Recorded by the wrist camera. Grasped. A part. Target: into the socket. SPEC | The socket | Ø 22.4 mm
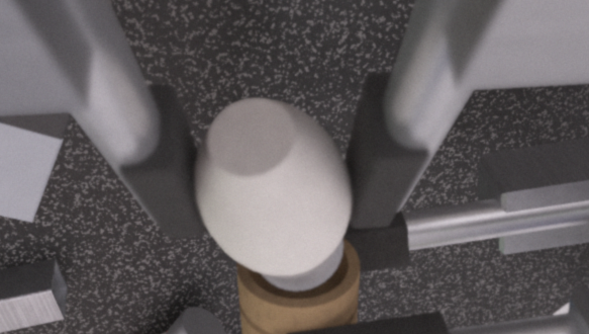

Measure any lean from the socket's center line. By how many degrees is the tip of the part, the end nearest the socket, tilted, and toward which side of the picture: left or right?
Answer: 7° to the right

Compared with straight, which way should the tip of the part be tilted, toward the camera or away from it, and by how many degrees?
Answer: Toward the camera, 32°

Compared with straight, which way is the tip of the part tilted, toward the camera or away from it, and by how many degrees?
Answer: Away from the camera, 32°

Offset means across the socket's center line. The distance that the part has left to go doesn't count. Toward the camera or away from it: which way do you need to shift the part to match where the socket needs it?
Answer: Away

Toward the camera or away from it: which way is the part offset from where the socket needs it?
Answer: Toward

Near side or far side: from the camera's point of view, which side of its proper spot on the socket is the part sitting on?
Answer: Near side
